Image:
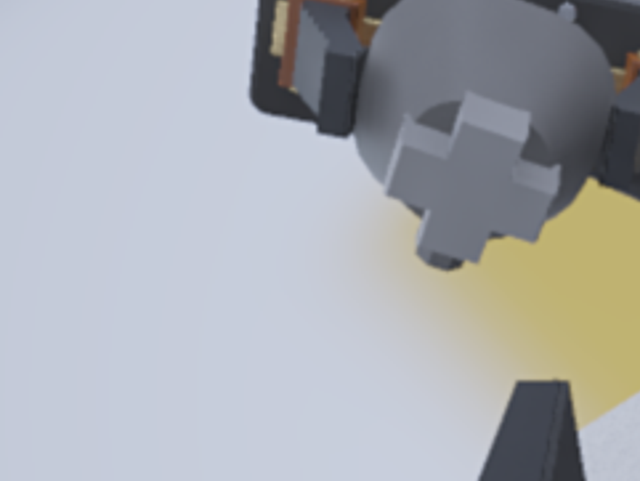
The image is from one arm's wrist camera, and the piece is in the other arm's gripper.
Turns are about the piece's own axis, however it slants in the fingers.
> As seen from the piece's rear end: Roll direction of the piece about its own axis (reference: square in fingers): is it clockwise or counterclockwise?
counterclockwise
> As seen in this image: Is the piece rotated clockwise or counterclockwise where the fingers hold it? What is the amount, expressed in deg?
clockwise, 10°
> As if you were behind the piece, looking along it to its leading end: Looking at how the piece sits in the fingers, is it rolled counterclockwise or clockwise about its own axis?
counterclockwise
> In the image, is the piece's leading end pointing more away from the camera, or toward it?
toward
